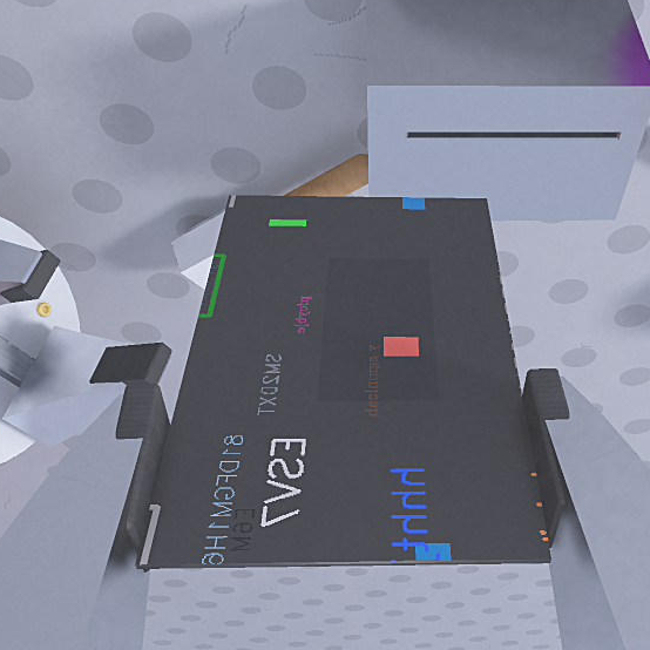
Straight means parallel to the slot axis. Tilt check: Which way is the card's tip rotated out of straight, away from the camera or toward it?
The tip is rotated 11° away from the camera.

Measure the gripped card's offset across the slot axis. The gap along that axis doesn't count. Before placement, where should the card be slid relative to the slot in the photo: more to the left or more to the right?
It should be slid more to the right.

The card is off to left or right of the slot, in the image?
Left

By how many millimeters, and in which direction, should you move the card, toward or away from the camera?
22 mm away from the camera

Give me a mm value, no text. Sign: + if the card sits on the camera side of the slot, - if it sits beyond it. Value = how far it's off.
22
